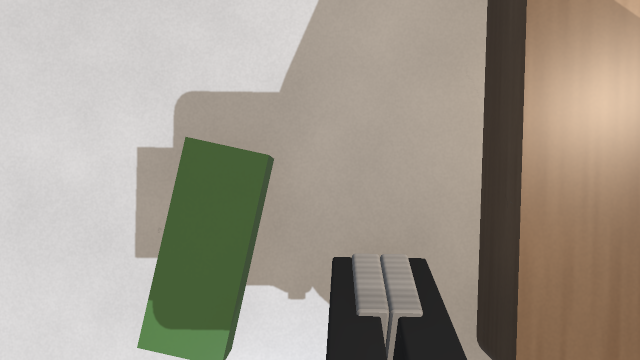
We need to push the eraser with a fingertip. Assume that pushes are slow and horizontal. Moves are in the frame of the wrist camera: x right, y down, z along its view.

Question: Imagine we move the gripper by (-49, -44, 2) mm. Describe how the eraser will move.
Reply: It slides, and turns counterclockwise by about 45° (seen from above).
